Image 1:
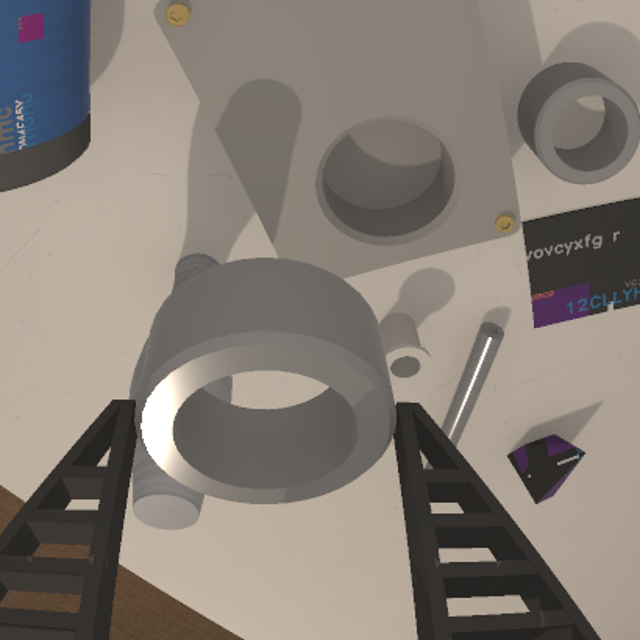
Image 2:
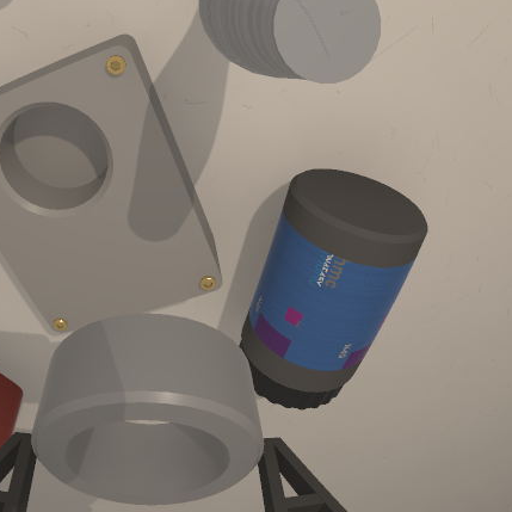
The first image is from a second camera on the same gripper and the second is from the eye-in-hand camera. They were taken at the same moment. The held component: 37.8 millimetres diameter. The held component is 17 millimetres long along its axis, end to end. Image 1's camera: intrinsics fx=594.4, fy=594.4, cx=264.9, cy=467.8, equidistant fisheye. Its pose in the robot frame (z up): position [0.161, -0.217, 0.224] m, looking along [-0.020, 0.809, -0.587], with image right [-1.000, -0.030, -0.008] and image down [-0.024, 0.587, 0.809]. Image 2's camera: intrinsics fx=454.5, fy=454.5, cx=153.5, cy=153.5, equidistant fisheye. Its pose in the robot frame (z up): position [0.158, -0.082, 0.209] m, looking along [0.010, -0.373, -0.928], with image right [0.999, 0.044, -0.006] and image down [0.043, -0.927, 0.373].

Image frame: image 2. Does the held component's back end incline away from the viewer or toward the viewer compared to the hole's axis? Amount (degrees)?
0°
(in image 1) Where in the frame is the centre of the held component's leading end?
(265, 354)
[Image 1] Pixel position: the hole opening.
(390, 184)
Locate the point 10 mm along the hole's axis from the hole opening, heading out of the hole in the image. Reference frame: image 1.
(396, 201)
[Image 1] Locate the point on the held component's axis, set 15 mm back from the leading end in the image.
(265, 425)
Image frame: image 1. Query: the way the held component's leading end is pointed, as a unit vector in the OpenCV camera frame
[0.00, -0.81, 0.59]
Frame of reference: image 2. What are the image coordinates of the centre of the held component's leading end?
(149, 385)
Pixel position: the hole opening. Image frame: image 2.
(50, 162)
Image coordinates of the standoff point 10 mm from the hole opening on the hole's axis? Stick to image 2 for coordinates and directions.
(44, 175)
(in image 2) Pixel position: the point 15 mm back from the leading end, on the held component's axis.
(147, 452)
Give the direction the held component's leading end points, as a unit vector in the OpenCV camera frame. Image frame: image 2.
[0.02, -0.37, 0.93]
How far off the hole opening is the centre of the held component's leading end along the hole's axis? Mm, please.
82.4 mm
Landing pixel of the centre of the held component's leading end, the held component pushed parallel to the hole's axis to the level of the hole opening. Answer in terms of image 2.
(153, 190)
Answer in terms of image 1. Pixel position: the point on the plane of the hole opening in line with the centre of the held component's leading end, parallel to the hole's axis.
(267, 149)
